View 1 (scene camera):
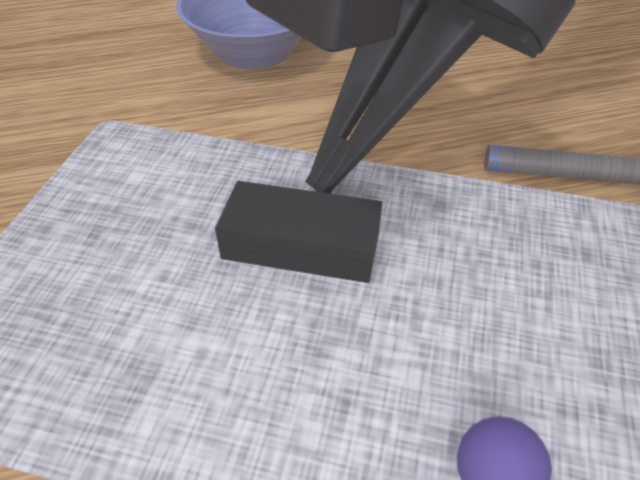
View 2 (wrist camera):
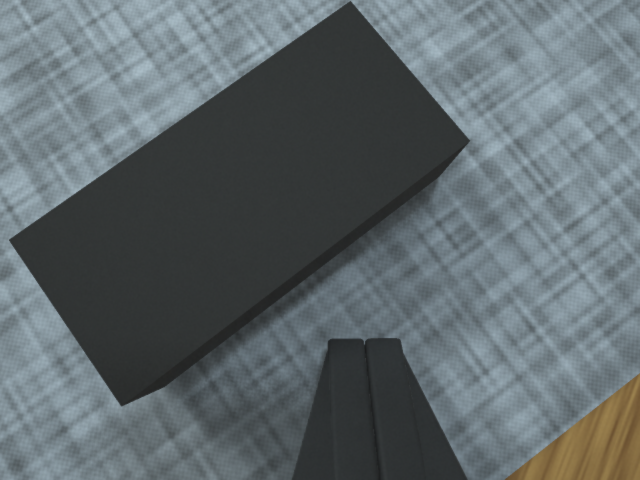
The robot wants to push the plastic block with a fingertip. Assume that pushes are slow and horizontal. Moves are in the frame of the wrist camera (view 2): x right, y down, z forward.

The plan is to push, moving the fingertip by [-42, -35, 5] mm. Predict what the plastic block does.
It slides, and turns clockwise by about 45° (seen from above).
